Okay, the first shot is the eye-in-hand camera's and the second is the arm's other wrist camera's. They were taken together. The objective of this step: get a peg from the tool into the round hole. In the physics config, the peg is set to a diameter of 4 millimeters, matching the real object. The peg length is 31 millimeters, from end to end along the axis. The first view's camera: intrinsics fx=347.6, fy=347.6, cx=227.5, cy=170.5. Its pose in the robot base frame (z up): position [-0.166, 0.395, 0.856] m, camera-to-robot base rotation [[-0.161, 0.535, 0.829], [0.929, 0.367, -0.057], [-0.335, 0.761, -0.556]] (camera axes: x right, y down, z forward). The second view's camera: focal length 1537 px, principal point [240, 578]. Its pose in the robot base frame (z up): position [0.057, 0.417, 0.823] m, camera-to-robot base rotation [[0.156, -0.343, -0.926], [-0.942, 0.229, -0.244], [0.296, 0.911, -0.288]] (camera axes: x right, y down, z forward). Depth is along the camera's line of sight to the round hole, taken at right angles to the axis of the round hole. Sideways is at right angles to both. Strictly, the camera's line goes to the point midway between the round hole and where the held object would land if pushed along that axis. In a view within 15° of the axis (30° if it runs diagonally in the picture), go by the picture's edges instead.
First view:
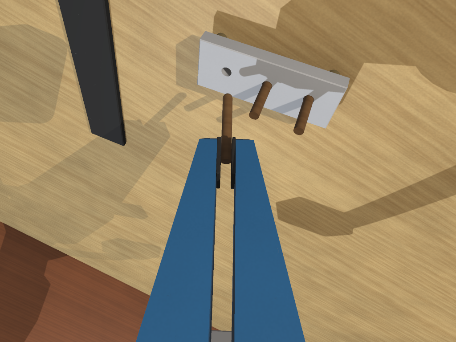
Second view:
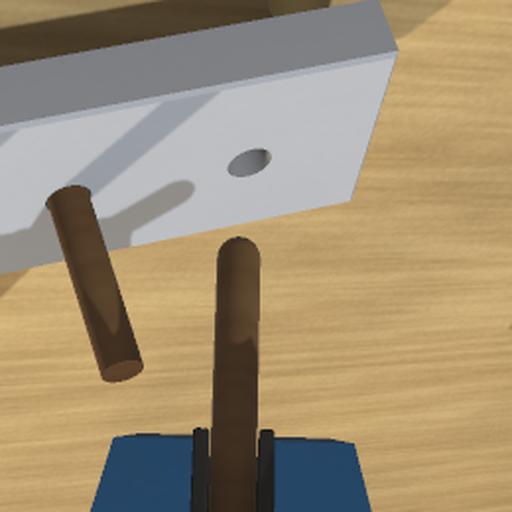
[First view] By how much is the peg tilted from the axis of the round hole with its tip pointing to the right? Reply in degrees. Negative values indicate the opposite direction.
-20

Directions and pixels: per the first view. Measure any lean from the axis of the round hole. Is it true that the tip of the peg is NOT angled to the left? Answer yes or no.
no

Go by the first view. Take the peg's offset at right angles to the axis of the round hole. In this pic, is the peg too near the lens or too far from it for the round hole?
Too far

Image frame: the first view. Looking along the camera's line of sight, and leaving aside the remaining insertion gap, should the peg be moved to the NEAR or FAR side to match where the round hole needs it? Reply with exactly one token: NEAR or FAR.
NEAR

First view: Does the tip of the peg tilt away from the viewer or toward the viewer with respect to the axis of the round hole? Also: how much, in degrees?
Toward, 2°

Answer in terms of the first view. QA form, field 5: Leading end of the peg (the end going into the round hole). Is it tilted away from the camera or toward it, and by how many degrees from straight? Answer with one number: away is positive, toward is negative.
-2°
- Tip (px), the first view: [227, 94]
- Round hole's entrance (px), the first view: [226, 71]
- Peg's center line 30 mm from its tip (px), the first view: [226, 158]
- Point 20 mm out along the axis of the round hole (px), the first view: [209, 102]
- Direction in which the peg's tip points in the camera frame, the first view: [0.02, -0.89, 0.45]
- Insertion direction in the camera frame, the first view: [0.33, -0.76, 0.56]
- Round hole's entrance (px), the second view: [249, 163]
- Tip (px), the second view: [239, 241]
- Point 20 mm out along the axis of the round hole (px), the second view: [313, 342]
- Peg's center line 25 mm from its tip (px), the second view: [233, 474]
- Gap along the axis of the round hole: 10 mm
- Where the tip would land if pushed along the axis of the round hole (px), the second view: [209, 155]
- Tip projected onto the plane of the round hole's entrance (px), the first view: [235, 80]

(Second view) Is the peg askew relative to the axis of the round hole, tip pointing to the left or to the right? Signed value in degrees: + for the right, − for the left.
16
